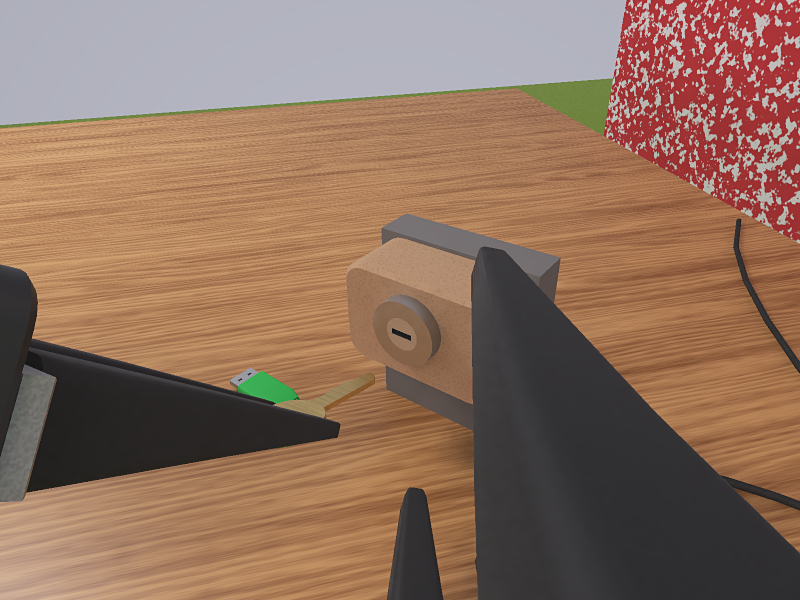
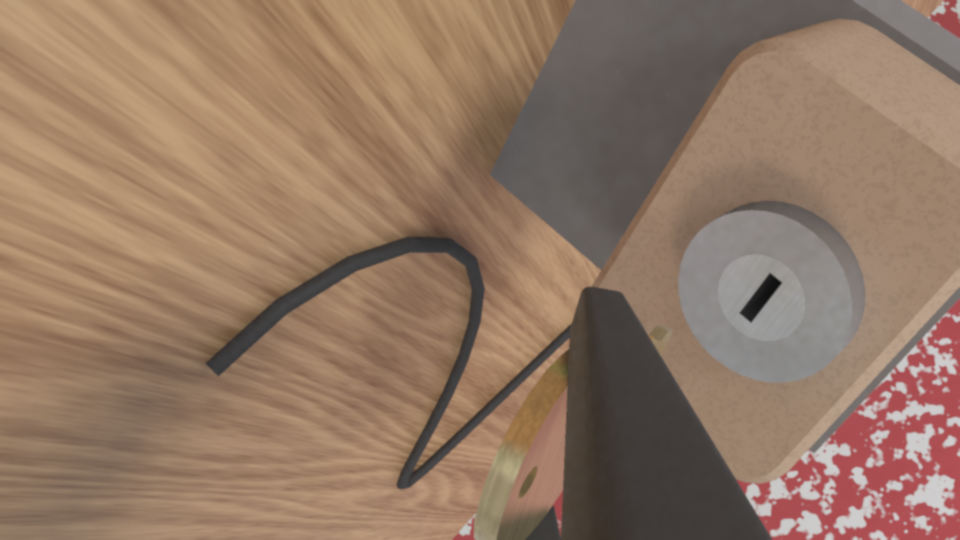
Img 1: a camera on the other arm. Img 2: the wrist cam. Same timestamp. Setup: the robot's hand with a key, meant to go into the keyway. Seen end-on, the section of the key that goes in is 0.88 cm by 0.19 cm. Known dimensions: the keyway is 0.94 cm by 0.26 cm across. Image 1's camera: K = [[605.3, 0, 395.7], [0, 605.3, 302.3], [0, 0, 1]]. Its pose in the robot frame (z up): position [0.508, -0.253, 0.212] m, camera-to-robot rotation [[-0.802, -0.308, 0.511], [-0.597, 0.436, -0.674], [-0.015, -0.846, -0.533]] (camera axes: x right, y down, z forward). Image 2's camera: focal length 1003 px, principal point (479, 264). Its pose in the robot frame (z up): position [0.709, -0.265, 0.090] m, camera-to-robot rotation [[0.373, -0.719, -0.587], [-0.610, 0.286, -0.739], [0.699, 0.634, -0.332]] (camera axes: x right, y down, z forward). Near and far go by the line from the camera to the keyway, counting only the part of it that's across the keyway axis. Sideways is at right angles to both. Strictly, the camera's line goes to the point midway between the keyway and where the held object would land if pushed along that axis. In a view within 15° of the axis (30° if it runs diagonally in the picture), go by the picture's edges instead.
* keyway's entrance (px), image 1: (401, 334)
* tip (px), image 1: (372, 375)
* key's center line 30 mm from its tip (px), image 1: (310, 409)
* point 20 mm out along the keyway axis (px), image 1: (370, 359)
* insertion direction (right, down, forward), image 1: [0.60, -0.44, 0.67]
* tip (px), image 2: (663, 334)
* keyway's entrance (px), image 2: (760, 298)
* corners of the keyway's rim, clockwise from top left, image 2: (770, 272), (782, 282), (751, 323), (739, 313)
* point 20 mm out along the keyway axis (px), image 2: (706, 340)
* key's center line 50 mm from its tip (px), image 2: (507, 484)
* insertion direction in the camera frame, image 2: [0.61, -0.29, 0.74]
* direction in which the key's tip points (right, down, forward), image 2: [0.49, -0.26, 0.83]
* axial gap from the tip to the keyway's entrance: 22.4 mm
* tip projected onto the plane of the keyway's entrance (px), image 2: (727, 289)
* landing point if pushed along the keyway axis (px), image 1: (406, 346)

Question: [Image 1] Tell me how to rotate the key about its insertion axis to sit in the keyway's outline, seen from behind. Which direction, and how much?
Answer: Clockwise, 13 degrees

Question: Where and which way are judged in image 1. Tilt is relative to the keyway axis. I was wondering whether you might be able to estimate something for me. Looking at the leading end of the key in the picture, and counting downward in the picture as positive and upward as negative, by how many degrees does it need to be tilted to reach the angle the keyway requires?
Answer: -9°

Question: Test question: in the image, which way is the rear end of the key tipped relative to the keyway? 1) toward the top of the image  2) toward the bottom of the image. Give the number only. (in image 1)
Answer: 1
